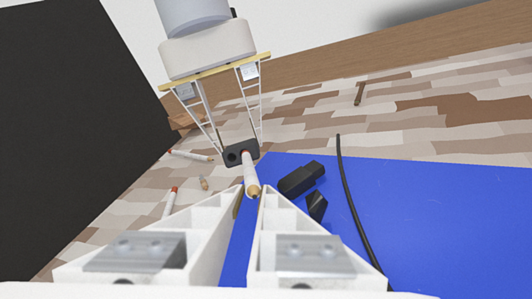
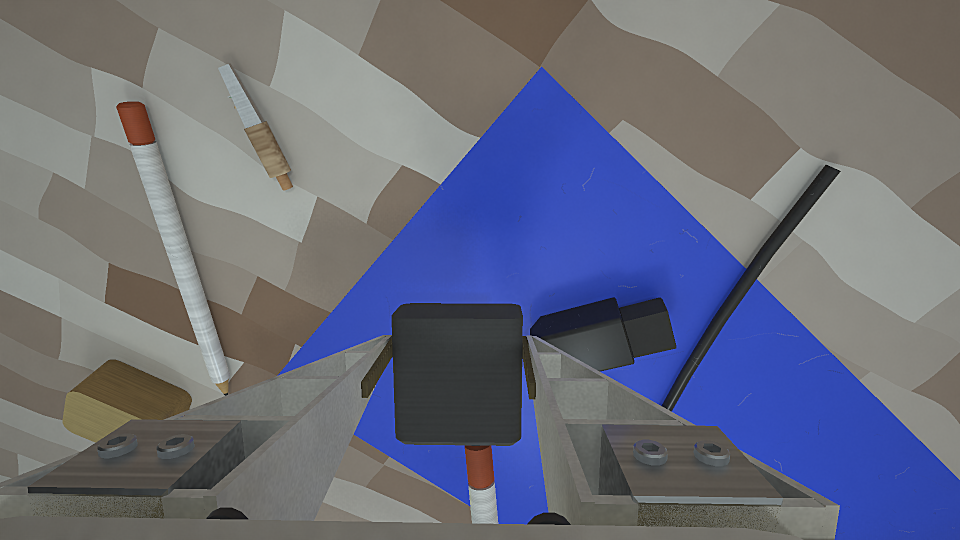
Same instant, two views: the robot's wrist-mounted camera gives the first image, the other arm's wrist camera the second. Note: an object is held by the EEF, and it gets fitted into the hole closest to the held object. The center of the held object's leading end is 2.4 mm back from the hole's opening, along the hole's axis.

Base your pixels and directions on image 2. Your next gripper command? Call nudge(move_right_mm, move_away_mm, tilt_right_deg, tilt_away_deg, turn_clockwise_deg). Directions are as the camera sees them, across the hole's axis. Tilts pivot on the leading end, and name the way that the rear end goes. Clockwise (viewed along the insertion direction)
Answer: nudge(-1.6, -0.2, -5, 0, 0)
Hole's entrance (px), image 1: [244, 153]
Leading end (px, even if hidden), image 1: [245, 153]
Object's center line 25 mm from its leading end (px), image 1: [246, 157]
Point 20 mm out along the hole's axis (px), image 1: [243, 157]
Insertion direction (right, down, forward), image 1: [-0.04, -0.16, 0.99]
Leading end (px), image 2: [477, 440]
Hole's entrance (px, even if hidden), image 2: [472, 434]
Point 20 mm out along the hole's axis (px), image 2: [472, 490]
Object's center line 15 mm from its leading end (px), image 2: [481, 483]
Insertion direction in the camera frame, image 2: [0.00, -0.99, -0.15]
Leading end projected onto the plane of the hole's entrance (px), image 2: [477, 433]
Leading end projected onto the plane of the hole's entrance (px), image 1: [245, 153]
